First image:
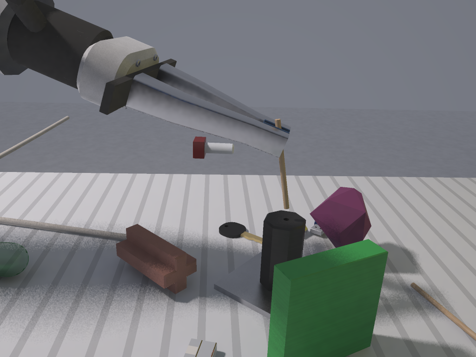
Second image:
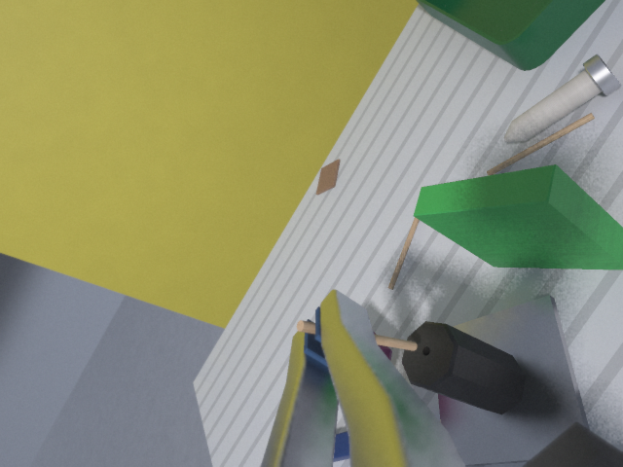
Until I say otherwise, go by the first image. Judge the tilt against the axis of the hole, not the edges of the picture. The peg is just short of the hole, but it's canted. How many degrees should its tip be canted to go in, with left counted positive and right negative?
+10°

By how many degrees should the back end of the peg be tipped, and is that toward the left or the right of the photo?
10°, toward the right.

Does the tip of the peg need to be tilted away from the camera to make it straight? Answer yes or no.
yes
